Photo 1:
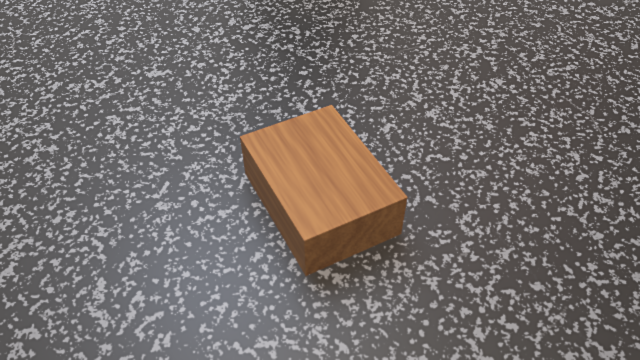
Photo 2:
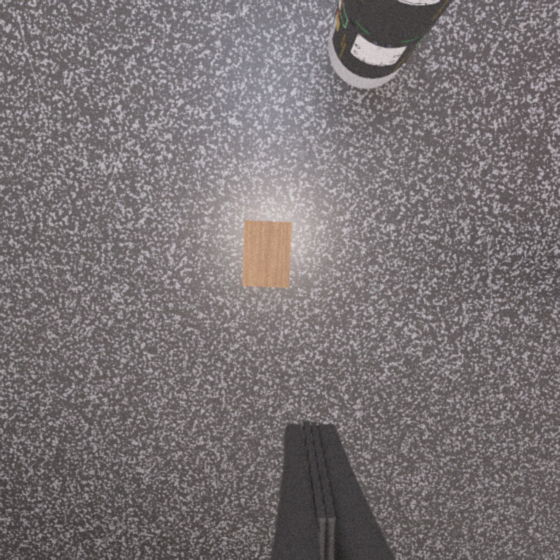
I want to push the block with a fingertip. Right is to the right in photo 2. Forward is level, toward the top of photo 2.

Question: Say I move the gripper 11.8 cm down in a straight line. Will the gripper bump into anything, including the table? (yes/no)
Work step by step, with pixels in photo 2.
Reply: Path of the gripper's tip: (309, 439) to (291, 324)
Height above the table: 16.0 cm to 4.2 cm
Nothing is in the way.
Answer: no
